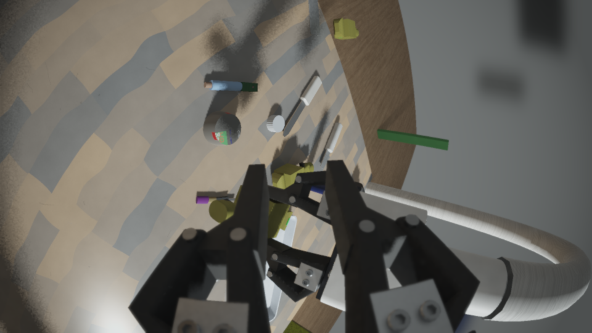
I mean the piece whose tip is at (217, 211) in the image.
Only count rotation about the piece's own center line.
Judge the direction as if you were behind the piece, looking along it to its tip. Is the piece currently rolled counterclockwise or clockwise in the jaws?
Counterclockwise
